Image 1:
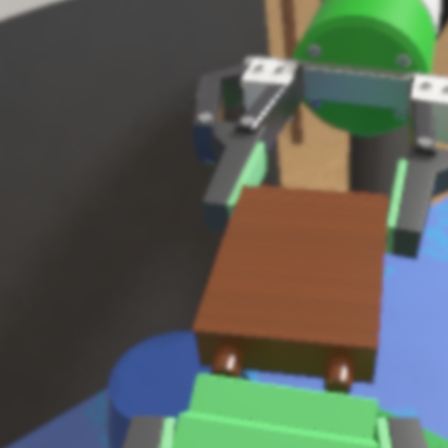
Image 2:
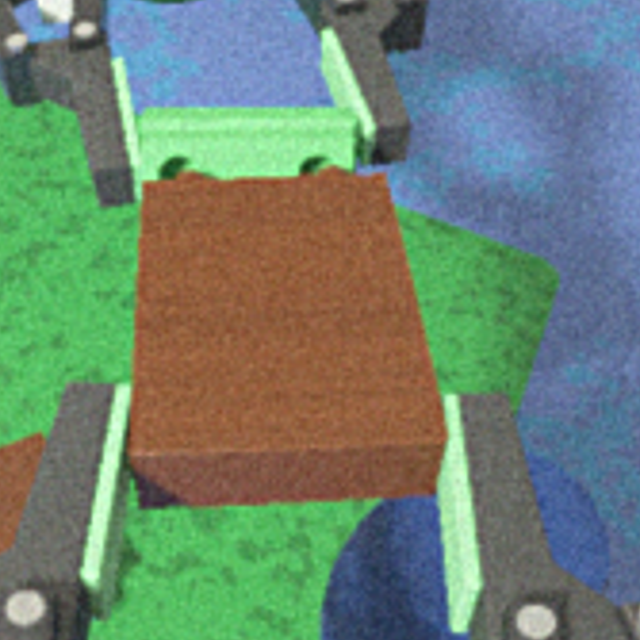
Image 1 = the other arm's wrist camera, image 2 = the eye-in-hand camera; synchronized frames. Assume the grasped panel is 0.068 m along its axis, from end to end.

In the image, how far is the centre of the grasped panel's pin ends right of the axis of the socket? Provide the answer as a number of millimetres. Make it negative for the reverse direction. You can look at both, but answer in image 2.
+2.6
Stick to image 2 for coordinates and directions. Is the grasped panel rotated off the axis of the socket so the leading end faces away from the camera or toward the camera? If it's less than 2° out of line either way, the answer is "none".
toward
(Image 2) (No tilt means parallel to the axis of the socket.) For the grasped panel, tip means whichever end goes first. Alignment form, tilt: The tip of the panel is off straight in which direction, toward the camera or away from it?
The tip is off straight by 21° toward the camera.
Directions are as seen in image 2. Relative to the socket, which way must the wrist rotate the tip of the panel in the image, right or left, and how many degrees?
Right, 3 degrees
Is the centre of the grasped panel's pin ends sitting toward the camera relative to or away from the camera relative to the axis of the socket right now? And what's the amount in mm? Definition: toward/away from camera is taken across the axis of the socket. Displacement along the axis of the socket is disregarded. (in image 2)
away, 0.1 mm
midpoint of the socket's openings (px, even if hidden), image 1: (289, 395)
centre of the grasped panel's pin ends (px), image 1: (279, 383)
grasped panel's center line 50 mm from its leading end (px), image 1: (307, 243)
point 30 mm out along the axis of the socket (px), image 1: (310, 277)
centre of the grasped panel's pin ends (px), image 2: (262, 179)
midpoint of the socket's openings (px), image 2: (248, 175)
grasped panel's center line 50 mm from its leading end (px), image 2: (281, 382)
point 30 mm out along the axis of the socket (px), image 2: (247, 227)
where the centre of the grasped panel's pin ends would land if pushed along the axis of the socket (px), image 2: (262, 176)
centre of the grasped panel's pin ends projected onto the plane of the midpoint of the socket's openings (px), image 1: (277, 393)
